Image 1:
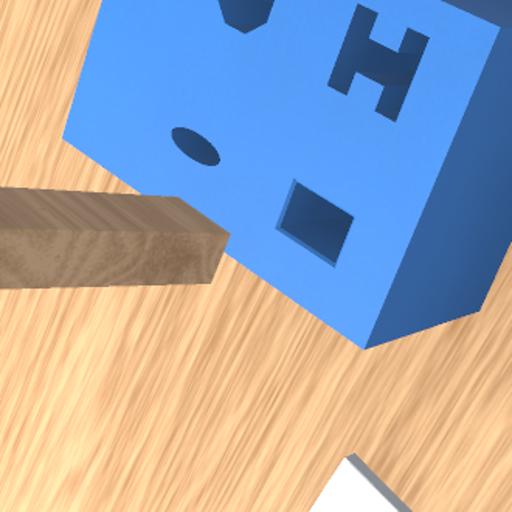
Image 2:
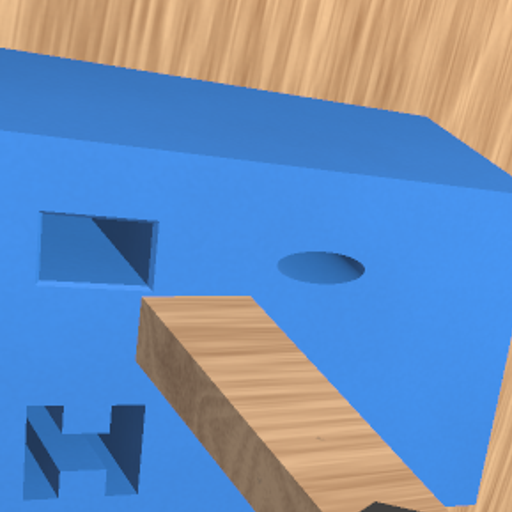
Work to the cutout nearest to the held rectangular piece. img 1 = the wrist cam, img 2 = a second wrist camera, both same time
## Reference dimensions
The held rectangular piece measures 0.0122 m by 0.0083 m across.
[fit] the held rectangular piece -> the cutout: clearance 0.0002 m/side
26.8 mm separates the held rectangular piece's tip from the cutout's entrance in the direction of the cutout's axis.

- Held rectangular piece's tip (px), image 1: [194, 239]
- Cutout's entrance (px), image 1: [314, 222]
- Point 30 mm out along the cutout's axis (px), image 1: [195, 241]
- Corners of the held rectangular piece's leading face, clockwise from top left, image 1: [178, 196], [231, 234], [210, 283], [159, 245]
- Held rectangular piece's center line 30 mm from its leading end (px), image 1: [36, 236]
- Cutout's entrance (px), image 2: [98, 252]
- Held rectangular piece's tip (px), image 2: [193, 327]
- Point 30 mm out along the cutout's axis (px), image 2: [177, 350]
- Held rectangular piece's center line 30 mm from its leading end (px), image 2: [312, 466]
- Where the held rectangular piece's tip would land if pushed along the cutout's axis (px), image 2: [121, 243]
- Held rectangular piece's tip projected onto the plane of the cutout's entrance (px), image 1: [299, 222]

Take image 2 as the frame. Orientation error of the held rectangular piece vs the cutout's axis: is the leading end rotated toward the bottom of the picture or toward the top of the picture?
Up

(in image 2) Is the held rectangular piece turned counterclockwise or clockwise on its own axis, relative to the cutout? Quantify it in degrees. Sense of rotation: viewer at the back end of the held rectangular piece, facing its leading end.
Counterclockwise, 1°

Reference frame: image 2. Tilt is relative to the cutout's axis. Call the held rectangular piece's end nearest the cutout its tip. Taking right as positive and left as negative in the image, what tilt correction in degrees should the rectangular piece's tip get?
2°
